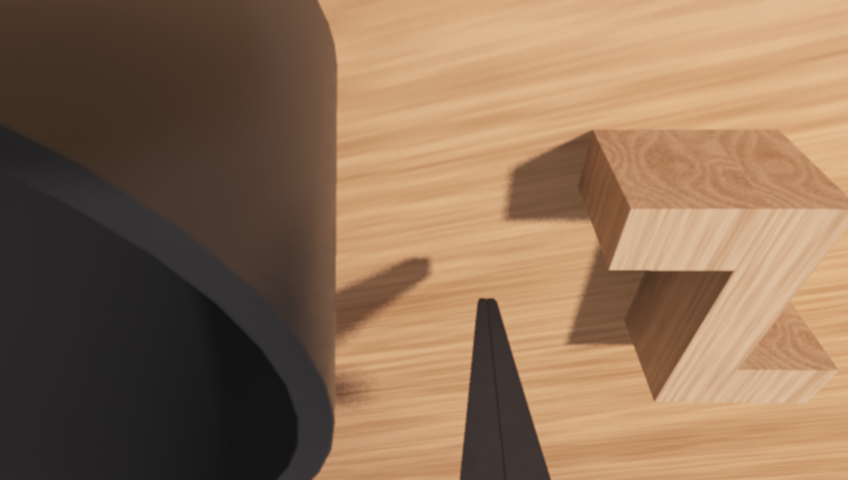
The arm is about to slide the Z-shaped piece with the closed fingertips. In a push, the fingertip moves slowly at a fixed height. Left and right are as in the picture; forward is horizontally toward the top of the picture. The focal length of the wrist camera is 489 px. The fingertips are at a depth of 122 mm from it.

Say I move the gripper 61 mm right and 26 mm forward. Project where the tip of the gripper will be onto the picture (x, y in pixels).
(782, 228)

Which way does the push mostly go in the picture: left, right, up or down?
right

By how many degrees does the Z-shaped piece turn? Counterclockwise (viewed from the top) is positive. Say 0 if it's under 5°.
-21
